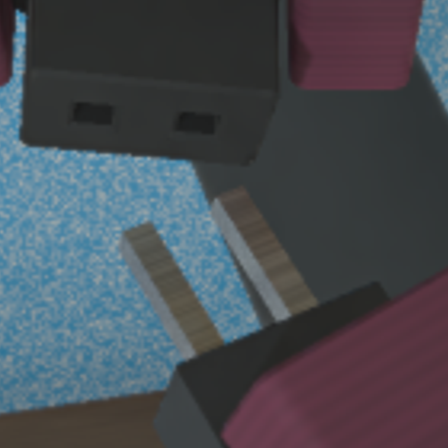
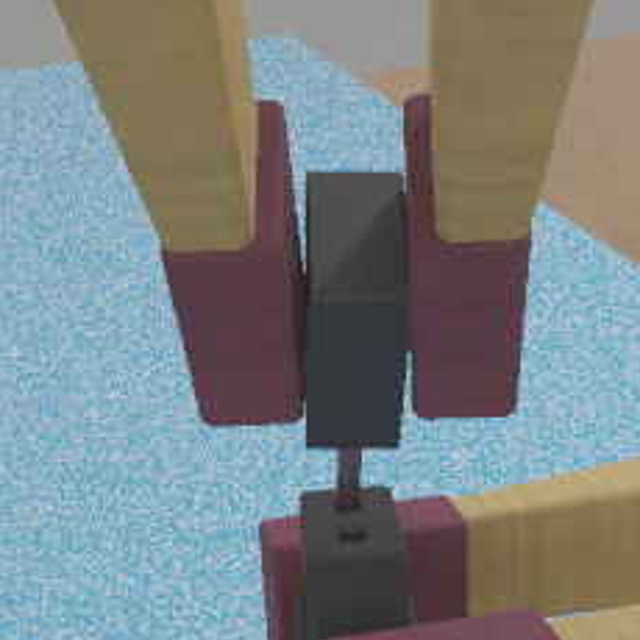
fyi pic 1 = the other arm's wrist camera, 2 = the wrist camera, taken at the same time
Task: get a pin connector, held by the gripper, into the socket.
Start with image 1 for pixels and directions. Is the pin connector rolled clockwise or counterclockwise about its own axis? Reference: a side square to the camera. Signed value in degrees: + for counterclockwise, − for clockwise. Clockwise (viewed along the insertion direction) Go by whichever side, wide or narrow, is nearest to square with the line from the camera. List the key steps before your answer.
Across its tip, its midline runs from (119,240) to (239,194)
Square to the camera, that would run from (121,253) to (240,180)
So it's rolled about 26° clockwise
Answer: -26
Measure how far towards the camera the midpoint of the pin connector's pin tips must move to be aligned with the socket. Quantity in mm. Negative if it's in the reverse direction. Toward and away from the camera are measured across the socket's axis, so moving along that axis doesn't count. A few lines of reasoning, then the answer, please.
Image 1: tip at (180,217), socket at (146,123)
Image 2: tip at (346,463), socket at (350,519)
Let g be the gap along the axis, d the offset away from image 1's camera, and s the offset to the right in image 1
s ≈ 2.7 mm
In image 1 it looks 6.9 mm out along the axis: 0.85 g + 0.53 d - 0.01 s = 6.9
In image 2 it looks 0.0 mm across the axis (right is positive): -0.98 d + 0.19 s = 0.0
Solving: g = 7.8 mm, d = 0.5 mm
Answer: 0.5
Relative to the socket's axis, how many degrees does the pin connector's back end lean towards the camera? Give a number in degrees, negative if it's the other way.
-1
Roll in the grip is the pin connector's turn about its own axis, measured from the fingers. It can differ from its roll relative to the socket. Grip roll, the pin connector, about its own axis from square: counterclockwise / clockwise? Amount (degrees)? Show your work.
Across its tip, its midline runs from (119,240) to (239,194)
Square in the fingers, that would run from (120,238) to (239,195)
So it's rolled about 2° counterclockwise
Answer: Counterclockwise, 2°
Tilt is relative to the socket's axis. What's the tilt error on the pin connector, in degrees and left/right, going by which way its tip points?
29° left
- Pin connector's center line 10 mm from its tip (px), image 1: (247,324)
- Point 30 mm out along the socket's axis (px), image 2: (333,253)
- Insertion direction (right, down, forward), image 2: [0.05, 0.91, 0.42]
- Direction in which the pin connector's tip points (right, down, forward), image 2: [-0.04, 0.59, 0.80]
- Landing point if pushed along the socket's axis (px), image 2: (350,529)
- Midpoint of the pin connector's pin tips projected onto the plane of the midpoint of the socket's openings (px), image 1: (181,127)
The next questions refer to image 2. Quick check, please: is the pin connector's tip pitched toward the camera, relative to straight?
No
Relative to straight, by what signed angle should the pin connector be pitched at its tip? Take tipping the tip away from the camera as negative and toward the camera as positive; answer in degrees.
+29°
